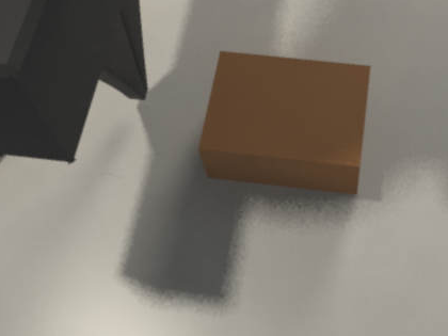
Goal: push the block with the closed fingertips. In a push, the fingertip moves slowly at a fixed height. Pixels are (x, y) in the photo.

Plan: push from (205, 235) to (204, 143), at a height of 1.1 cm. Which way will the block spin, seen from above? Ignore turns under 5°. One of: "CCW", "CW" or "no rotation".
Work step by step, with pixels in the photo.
In the photo, it goes mostly up.
The center of mass is at (288, 122).
The push's line passes left of the center of mass.
Pushing up, left of the center of mass, turns it clockwise.
Answer: CW
